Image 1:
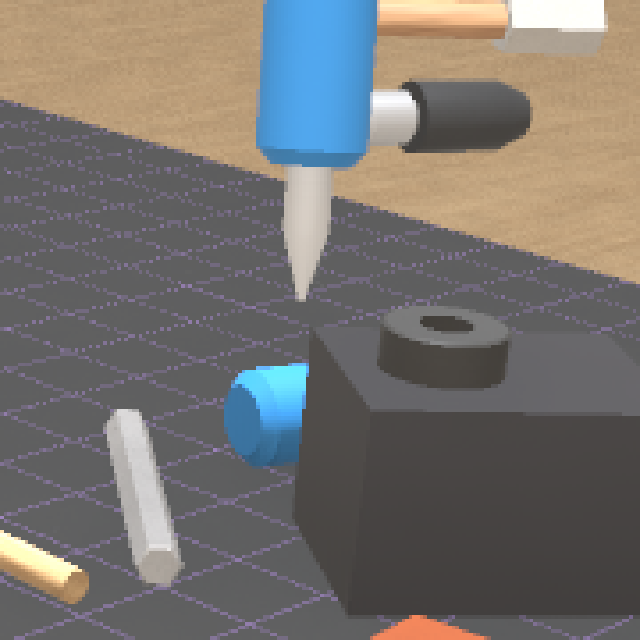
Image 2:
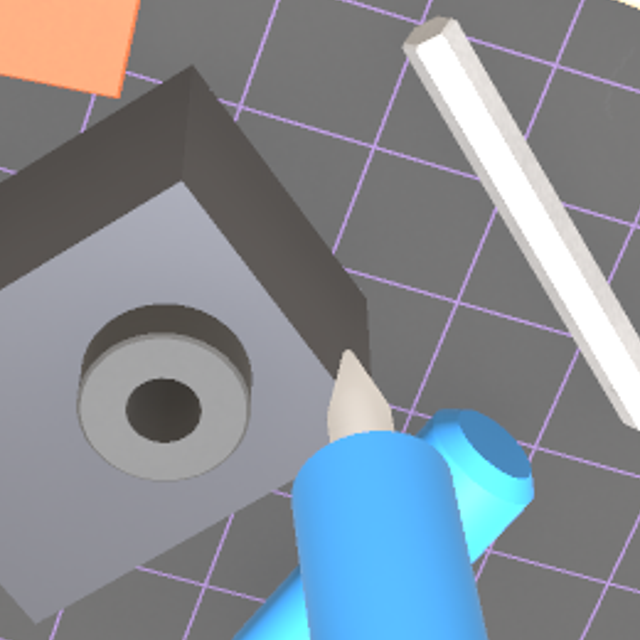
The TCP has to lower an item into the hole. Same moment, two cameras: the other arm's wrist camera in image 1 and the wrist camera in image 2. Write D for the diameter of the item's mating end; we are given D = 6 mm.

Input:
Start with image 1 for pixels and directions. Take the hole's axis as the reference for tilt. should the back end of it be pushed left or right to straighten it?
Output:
right
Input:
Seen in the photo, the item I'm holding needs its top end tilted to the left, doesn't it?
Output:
No
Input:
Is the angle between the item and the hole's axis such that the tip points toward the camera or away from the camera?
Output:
Toward
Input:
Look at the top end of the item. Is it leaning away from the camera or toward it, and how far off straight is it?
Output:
Away from the camera, 11 degrees
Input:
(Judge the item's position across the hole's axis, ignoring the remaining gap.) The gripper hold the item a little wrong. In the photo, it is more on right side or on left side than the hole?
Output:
Left side
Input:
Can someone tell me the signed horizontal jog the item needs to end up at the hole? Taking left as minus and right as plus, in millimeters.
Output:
+19.2 mm
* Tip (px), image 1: [301, 300]
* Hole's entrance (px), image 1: [447, 324]
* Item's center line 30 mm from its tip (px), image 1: [317, 62]
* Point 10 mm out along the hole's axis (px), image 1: [456, 249]
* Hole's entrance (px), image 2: [163, 410]
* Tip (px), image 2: [347, 353]
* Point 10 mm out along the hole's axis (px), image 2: [158, 467]
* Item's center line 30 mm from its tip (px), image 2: [387, 579]
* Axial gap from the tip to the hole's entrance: 1.6 mm
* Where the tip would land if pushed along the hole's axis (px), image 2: [347, 345]
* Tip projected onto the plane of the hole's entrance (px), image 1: [300, 311]
